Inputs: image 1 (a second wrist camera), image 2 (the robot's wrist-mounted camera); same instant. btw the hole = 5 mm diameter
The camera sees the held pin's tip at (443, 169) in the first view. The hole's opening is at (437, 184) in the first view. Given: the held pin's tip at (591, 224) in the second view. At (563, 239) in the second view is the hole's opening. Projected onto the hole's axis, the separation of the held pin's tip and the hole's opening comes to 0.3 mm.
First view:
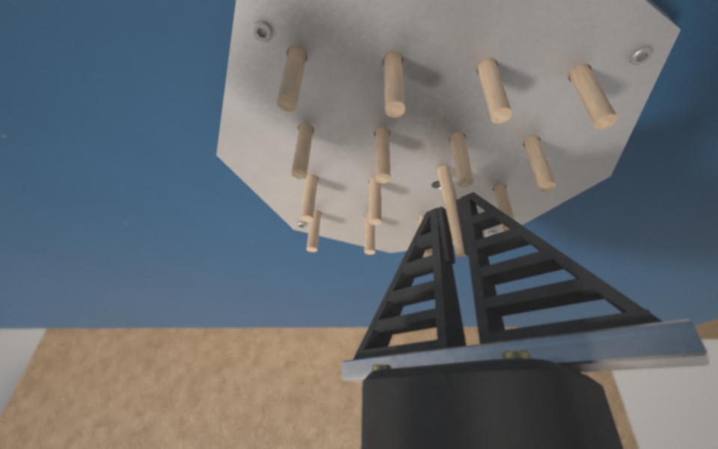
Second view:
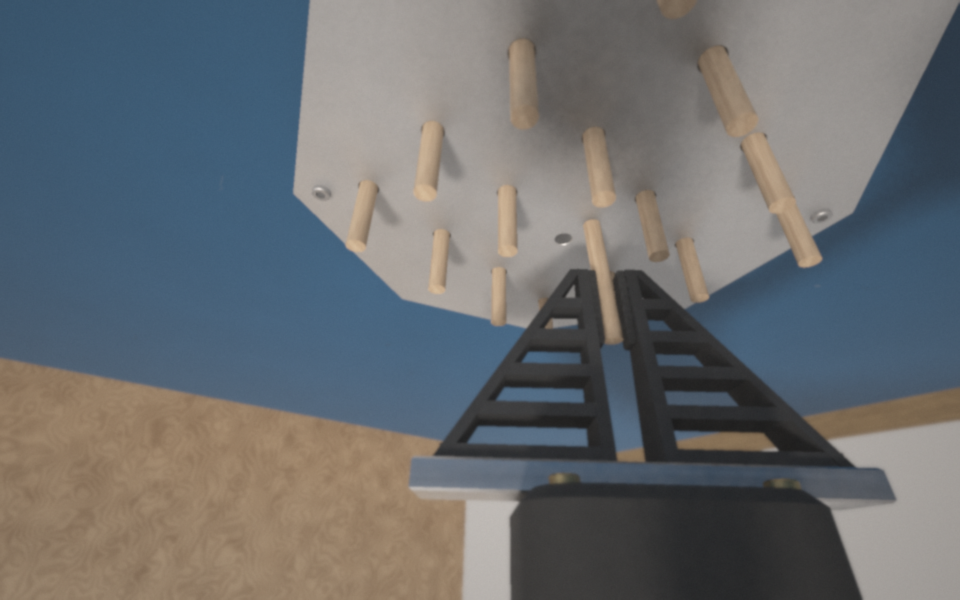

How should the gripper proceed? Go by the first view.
Swing the held pin's back end 3.9 degrees left, pivoting on its tip. Shift the held pin 2.8 mm left and 9.2 mm to the far side. Then push it straight in.
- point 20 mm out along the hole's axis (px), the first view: (443, 228)
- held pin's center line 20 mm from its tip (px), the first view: (454, 214)
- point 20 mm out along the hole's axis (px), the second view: (568, 297)
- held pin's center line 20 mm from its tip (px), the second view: (603, 286)
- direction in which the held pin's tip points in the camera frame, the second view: [-0.03, -0.88, 0.47]
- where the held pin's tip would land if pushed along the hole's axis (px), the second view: (591, 223)
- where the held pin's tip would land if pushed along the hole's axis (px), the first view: (443, 168)
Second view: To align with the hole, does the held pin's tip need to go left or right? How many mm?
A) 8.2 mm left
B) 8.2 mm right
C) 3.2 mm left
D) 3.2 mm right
A
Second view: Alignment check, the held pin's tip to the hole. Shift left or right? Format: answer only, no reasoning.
left
